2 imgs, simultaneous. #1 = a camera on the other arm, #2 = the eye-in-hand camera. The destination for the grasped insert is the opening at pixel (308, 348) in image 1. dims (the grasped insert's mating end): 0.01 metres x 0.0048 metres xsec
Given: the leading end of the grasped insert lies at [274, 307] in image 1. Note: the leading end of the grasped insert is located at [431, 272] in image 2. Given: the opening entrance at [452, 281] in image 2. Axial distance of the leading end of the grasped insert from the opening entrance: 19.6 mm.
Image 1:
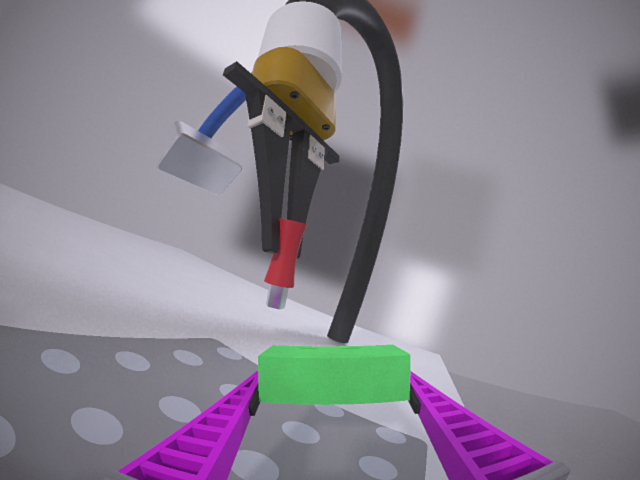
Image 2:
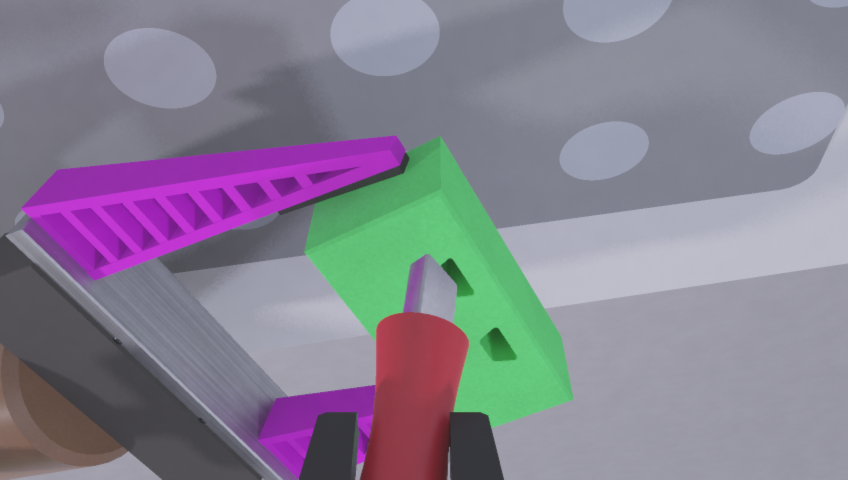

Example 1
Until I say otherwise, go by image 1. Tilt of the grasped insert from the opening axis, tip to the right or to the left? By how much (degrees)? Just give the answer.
10° left
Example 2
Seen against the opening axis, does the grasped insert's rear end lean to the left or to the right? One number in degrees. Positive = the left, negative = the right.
-10
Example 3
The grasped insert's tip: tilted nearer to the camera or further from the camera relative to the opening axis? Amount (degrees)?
15° further
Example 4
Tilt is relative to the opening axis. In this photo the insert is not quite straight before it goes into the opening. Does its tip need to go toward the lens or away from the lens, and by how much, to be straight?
Toward the lens, 15°
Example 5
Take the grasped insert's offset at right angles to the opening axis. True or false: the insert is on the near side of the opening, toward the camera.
False
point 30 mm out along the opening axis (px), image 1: [308, 286]
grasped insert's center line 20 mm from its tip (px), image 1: [282, 268]
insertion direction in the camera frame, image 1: [0.00, 0.97, -0.23]
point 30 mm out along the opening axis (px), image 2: [455, 396]
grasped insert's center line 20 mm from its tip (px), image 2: [416, 385]
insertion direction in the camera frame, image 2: [0.01, -0.59, 0.81]
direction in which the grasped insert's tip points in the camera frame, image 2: [0.11, -0.80, 0.60]
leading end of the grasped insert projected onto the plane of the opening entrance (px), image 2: [431, 205]
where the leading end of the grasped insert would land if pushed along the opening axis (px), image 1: [274, 345]
